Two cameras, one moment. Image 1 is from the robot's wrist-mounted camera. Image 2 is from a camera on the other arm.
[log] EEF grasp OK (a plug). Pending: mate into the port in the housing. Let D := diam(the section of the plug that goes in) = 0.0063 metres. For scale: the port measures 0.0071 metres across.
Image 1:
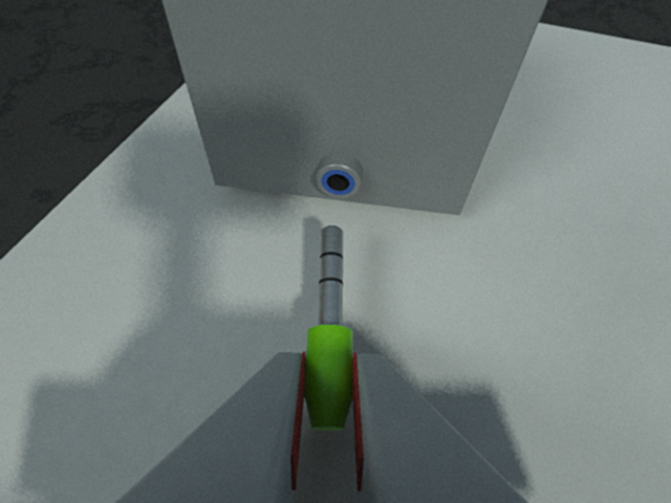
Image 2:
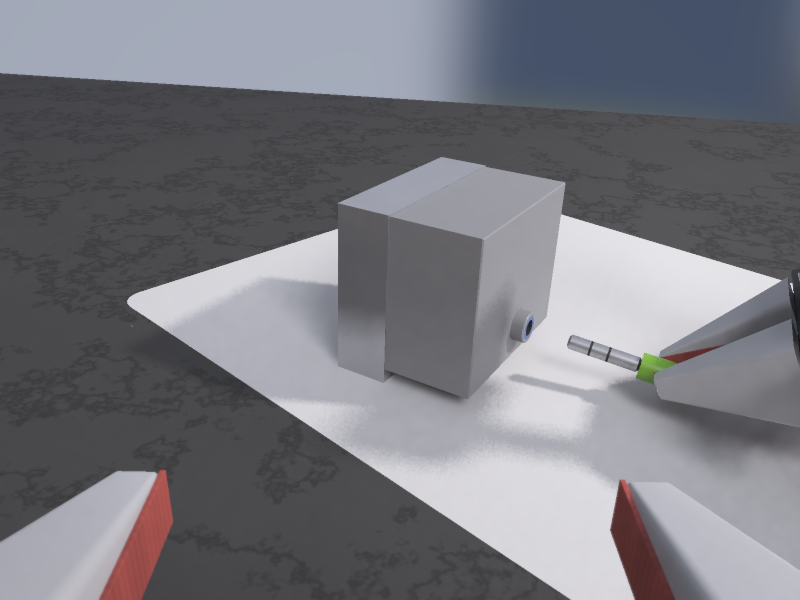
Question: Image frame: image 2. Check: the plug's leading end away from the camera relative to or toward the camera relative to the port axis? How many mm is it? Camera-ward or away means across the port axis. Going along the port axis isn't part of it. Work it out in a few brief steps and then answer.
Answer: Image 2: tip at (568, 340), port at (529, 327)
Image 1: tip at (332, 229), port at (338, 182)
Let g be the gap along the axis, d the offset away from image 2's camera, and s the offset downward in image 2
s ≈ 0.6 mm
In image 2 it looks 17.1 mm out along the axis: 0.96 g + 0.29 d = 17.1
In image 1 it looks 0.9 mm across the axis (right is positive): 0.92 d - 0.39 s = 0.9
Solving: g = 17.4 mm, d = 1.2 mm
=> away, 1.2 mm

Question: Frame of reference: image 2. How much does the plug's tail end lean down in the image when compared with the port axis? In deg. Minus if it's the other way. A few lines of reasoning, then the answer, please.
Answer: Tip at (568, 340)
30 mm back along its center line: (640, 365)
If it were straight, that would be at (640, 362)
The difference has a component of 3.1 px down in the image
At about 2.48 px/mm, that's 3.1 / 2.48 = 1.2 mm
Its tail end leans asin(1.2 / 30) = 2° that way, so its tip points up in the image
=> 2

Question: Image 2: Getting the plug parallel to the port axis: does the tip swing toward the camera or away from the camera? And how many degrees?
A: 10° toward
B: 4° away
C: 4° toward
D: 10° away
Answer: D
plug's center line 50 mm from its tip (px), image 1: (327, 419)
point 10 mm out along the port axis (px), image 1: (333, 206)
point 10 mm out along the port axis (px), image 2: (551, 334)
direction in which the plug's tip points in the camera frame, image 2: [-0.90, -0.32, 0.29]
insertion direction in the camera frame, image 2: [-0.85, -0.26, 0.45]
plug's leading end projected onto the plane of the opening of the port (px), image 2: (529, 329)
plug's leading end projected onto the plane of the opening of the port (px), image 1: (340, 185)
